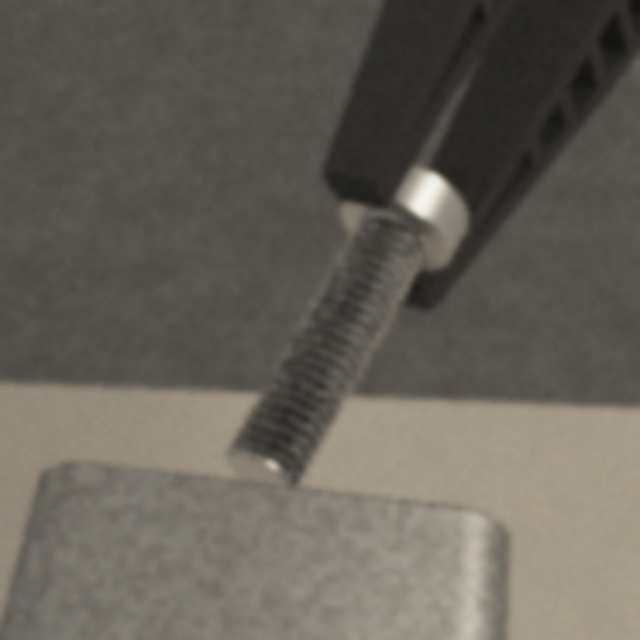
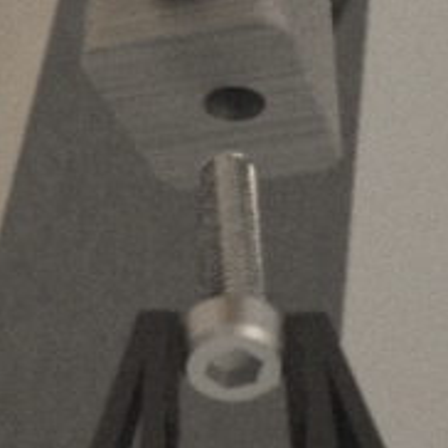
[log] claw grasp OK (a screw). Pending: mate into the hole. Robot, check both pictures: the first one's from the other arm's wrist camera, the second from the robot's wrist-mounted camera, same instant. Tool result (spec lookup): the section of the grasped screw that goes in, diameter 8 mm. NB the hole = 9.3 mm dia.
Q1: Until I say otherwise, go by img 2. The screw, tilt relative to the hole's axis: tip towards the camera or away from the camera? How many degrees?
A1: Away, 21°

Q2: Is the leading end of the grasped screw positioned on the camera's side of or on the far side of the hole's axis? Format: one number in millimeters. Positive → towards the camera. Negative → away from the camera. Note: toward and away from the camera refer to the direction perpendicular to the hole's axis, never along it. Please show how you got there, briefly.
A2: Img 2: tip at (227, 171), hole at (234, 104)
Img 1: tip at (259, 476), hole at (296, 549)
Let g be the gap along the axis, d the offset away from img 2's camera, and s the offset to the right in img 2
s ≈ -1.0 mm
In img 2 it looks 9.7 mm out along the axis: 0.83 g + 0.55 d = 9.7
In img 1 it looks -4.4 mm across the axis (right is positive): -0.94 d - 0.34 s = -4.4
Solving: g = 8.3 mm, d = 5.0 mm
Answer: -5.0

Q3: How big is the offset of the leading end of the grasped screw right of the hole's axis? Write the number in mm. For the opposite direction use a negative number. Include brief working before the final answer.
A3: Tip at (227, 171), hole at (234, 104)
Gap along the axis ≈ 8.3 mm
Pushed straight in, it lands at (227, 123)
Its miss has a component of 6.8 px left
Scale that way ≈ 6.77 px/mm
Offset = 6.8 / 6.77 = 1.0 mm
Answer: -1.0
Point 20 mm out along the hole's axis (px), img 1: (321, 365)
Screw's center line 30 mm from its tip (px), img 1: (394, 234)
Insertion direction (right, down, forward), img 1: [-0.17, 0.78, -0.60]
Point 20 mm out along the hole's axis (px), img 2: (234, 230)
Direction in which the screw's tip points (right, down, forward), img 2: [-0.01, -0.50, 0.87]
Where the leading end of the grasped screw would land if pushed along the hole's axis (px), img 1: (246, 555)

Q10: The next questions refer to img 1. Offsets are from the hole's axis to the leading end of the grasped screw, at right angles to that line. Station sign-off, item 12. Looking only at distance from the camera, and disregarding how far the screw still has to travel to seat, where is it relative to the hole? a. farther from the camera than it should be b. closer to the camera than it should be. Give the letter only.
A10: a

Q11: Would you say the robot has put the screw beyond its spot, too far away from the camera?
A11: Yes
